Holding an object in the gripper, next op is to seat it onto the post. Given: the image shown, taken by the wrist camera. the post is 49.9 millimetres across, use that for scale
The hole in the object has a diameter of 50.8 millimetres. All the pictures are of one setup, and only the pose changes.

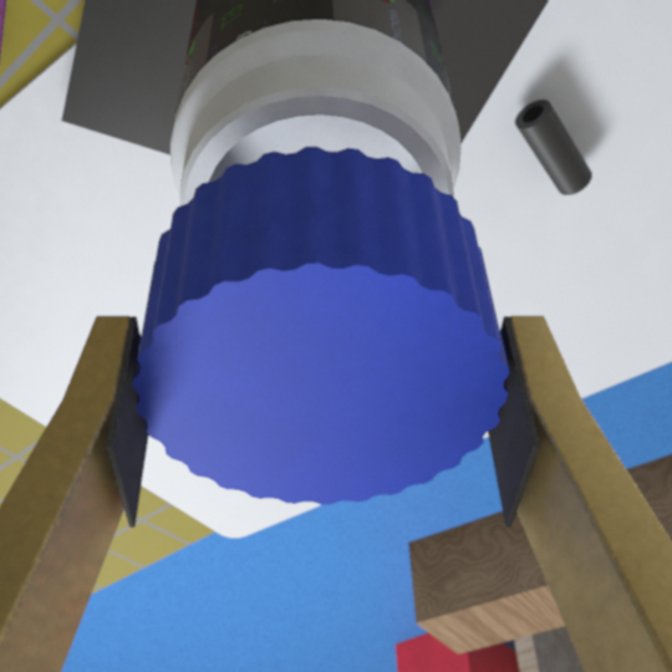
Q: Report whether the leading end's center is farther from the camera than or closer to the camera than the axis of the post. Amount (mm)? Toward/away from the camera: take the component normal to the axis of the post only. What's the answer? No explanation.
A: 0.0 mm
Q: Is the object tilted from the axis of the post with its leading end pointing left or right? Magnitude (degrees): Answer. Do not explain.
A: 0.0°
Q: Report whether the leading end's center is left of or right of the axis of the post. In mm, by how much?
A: 0.0 mm
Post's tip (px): (316, 214)
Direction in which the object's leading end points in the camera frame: [0.00, -0.74, 0.67]
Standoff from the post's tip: 19.0 mm

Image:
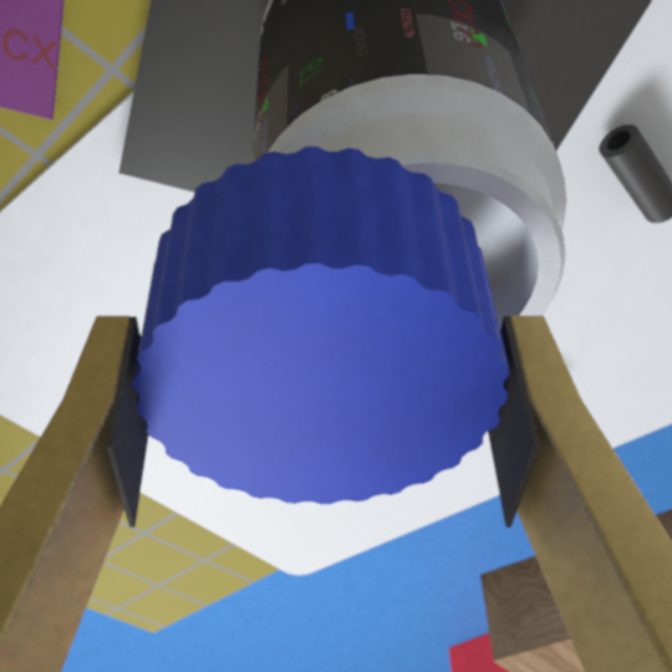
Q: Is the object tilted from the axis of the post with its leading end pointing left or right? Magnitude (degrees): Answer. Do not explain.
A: 0.0°
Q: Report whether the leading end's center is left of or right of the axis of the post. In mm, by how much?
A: 15.8 mm left
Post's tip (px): (413, 284)
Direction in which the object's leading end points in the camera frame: [0.00, -0.74, 0.67]
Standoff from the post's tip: 0.2 mm

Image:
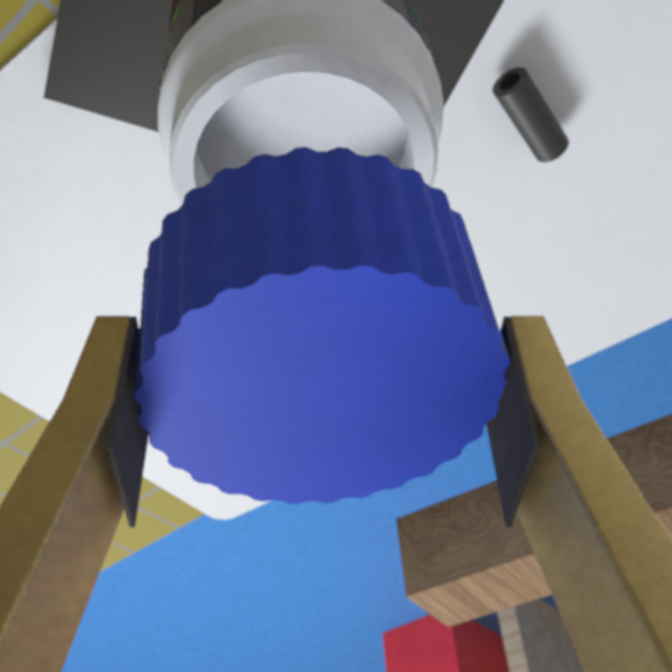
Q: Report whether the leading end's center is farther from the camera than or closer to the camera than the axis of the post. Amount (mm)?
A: 3.1 mm farther
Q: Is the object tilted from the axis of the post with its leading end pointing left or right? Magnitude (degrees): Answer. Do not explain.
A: 2.3° left
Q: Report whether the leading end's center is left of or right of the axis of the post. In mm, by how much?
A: 0.4 mm left
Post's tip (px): (304, 173)
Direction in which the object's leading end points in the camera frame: [-0.08, -0.75, 0.66]
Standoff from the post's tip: 26.9 mm
